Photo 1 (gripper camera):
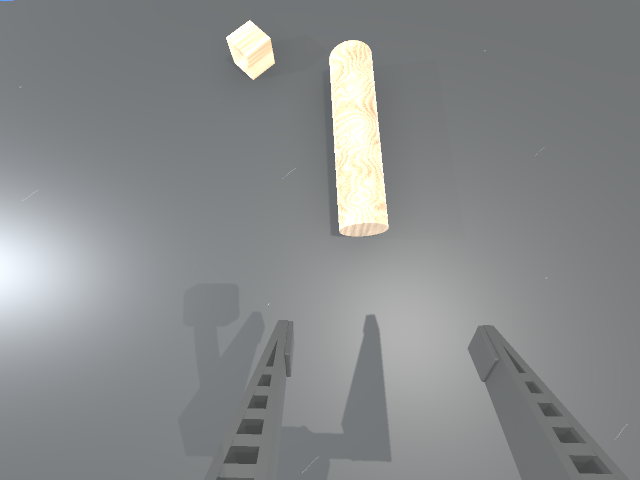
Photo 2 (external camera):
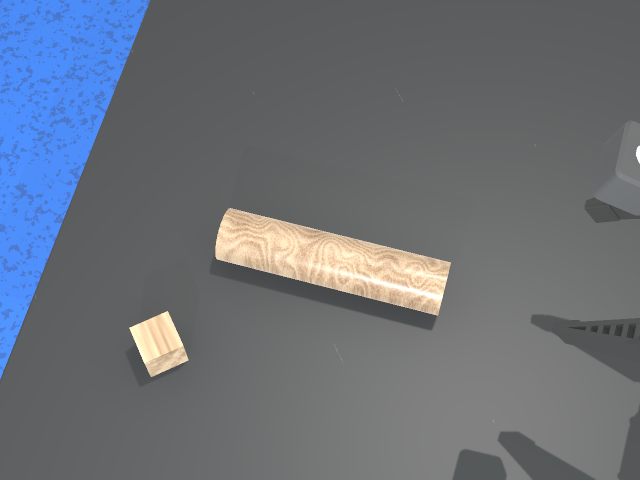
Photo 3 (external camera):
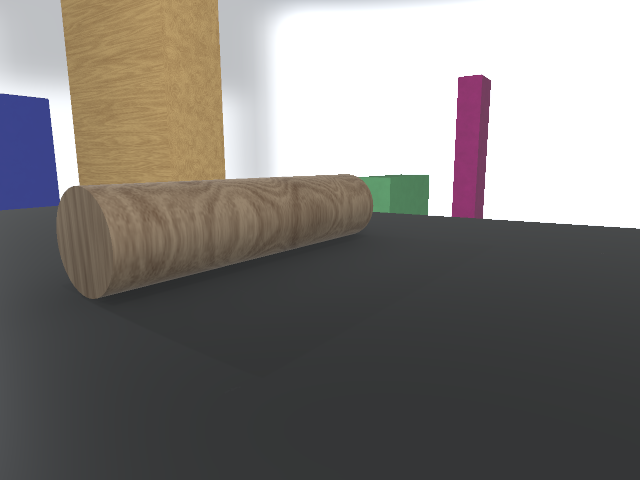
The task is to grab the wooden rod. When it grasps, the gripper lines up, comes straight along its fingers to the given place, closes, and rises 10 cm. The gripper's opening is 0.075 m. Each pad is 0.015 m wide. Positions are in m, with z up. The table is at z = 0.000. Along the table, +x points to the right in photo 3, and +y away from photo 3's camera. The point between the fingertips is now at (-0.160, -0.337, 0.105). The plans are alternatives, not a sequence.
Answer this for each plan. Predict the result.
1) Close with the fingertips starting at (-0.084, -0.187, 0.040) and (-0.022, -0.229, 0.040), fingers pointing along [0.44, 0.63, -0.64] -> It slips out as the fingers close.
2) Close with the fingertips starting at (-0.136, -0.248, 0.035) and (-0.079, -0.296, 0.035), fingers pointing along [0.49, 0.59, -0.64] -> It slips out of the fingers as they lift.
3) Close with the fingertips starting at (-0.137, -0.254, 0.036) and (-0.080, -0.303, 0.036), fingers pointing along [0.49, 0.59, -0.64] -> It slips out of the fingers as they lift.
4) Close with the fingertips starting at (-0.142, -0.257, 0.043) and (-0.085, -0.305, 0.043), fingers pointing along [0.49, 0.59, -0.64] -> The fingers miss it, and close on air.
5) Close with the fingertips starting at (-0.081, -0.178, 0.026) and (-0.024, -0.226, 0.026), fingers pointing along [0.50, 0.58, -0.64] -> It's held firmly, and lifts cleanly.
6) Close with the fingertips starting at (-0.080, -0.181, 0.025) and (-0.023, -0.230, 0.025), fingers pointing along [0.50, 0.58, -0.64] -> It's held firmly, and lifts cleanly.
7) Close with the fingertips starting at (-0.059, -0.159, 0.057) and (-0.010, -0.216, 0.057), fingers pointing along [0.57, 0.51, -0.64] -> The fingers miss it, and close on air.
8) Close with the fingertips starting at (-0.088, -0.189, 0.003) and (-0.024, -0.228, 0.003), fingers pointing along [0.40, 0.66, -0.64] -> A finger hits the table on the way in.
